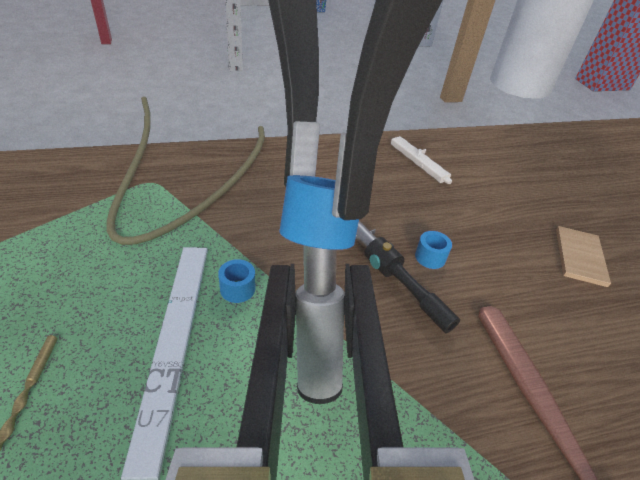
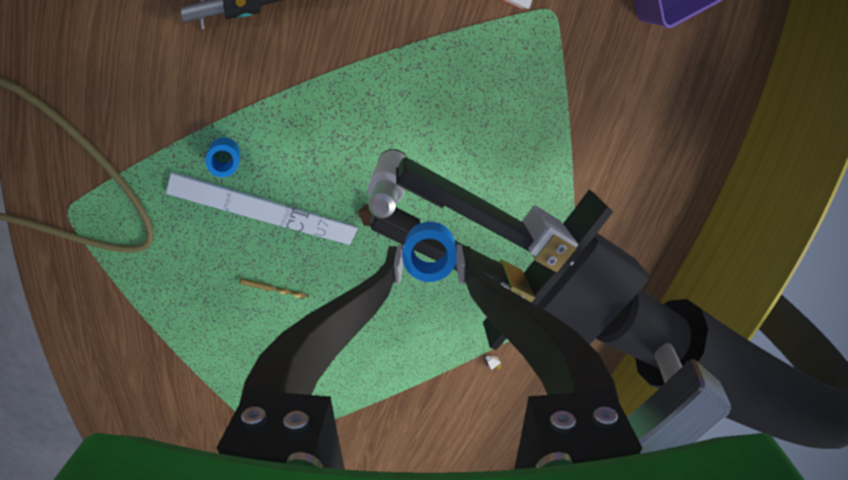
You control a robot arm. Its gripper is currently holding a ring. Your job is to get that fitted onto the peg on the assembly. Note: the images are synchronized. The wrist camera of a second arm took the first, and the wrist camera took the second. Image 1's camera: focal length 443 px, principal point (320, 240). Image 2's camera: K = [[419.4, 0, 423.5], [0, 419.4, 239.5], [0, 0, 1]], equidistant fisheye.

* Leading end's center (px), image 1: (316, 237)
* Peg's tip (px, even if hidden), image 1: (320, 233)
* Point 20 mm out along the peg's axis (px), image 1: (320, 177)
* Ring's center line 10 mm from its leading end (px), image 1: (322, 203)
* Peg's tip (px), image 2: (381, 207)
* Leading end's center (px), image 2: (430, 245)
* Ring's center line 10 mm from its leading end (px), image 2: (429, 252)
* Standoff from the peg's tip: 9.0 mm
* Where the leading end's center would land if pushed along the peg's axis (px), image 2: (430, 236)
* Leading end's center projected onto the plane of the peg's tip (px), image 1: (316, 266)
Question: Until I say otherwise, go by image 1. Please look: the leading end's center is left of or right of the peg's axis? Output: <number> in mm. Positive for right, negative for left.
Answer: -1.0
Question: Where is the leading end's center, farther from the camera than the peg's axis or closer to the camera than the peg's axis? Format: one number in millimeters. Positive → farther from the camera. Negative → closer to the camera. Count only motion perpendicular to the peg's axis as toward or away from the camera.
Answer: -25.5
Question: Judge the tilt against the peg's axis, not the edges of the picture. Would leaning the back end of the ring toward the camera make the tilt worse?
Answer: No
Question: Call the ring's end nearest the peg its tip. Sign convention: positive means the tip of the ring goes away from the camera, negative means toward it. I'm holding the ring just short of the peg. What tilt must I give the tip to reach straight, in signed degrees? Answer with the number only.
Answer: 7
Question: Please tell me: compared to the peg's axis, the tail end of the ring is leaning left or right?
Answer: Right
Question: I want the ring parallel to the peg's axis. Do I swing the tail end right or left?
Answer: Left
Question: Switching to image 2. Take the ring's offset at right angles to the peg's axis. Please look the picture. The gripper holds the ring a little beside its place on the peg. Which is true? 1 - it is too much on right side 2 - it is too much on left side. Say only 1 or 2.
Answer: 1
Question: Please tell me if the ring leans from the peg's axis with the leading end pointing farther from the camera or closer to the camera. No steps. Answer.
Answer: Farther
